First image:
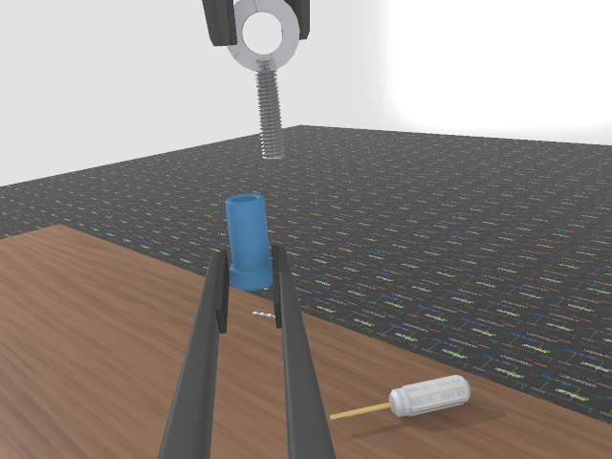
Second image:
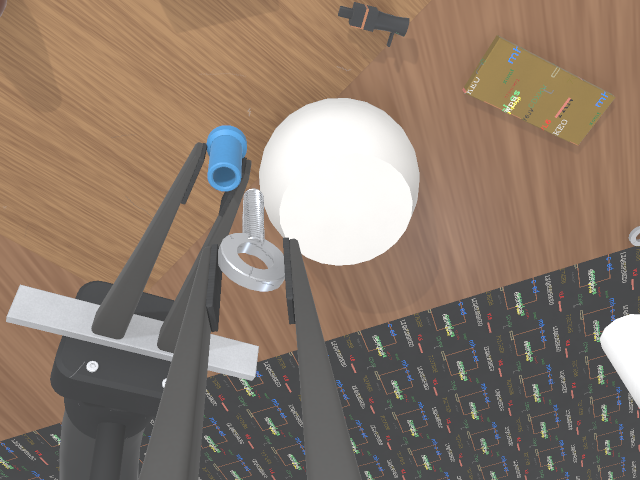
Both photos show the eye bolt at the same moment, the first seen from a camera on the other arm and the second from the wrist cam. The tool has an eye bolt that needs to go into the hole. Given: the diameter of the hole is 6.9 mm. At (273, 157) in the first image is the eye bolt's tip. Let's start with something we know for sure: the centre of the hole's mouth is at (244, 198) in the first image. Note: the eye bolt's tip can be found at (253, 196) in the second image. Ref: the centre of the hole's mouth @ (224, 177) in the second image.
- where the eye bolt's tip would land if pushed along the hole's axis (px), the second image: (253, 179)
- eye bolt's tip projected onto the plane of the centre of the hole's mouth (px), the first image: (276, 193)
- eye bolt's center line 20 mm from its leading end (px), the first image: (266, 78)
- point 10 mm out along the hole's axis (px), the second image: (222, 195)
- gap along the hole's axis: 9.7 mm
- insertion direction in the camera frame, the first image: [0.07, 0.95, 0.30]
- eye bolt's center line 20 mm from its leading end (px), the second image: (253, 236)
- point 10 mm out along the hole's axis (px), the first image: (240, 160)

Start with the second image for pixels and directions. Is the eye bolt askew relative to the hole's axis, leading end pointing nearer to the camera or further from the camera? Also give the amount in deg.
0°

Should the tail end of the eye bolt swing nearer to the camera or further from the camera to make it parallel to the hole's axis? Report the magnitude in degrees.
0°

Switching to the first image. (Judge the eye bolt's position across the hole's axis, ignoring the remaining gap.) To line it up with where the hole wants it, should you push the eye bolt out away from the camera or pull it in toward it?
Pull in

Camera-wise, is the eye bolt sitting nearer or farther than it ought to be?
farther

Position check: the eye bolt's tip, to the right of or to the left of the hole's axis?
right

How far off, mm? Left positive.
-8.6 mm
